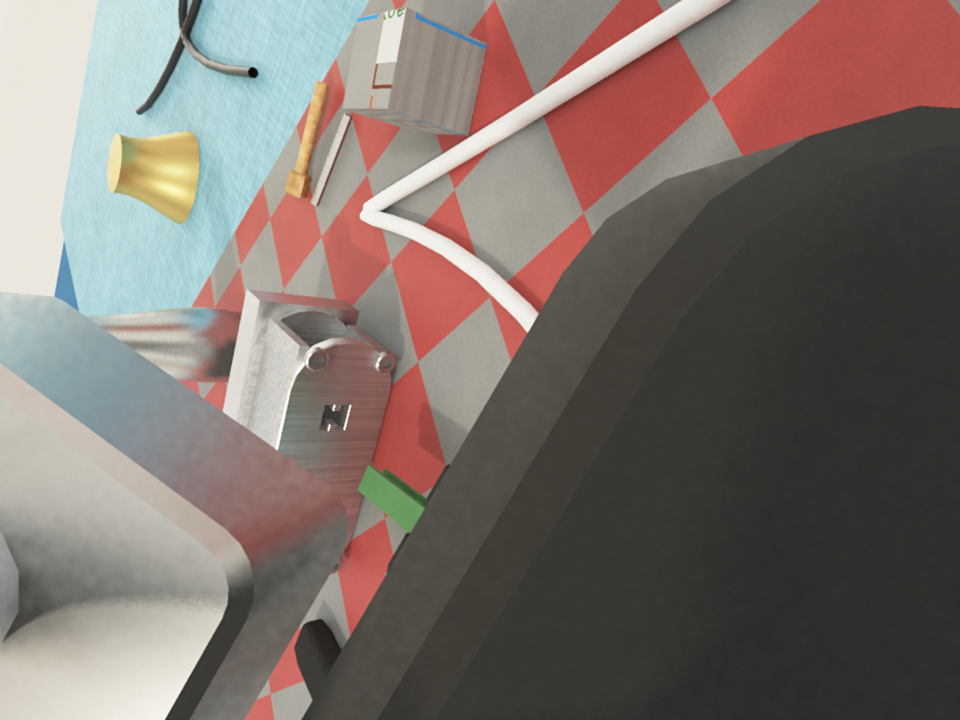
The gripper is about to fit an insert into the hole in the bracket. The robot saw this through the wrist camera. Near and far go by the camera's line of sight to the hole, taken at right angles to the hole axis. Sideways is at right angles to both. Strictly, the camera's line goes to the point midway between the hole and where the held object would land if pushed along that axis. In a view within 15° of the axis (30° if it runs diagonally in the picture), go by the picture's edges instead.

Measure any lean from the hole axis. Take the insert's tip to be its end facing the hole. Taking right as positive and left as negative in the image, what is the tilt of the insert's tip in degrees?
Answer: -6°

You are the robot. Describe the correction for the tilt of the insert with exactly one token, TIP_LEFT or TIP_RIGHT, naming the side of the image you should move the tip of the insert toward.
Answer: TIP_RIGHT

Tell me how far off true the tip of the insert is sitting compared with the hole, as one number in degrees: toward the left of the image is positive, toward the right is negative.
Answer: 6°

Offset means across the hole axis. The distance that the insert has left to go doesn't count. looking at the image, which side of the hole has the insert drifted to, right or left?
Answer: left

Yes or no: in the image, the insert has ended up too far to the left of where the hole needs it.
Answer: Yes

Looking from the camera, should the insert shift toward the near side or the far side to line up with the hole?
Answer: Near side

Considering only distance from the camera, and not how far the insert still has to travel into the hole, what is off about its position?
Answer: It is too far from the camera

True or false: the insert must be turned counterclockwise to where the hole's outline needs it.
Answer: True

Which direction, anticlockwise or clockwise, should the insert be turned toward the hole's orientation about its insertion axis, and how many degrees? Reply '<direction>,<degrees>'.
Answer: anticlockwise,15

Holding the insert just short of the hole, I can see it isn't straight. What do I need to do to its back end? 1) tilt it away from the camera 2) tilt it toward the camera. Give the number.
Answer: 1
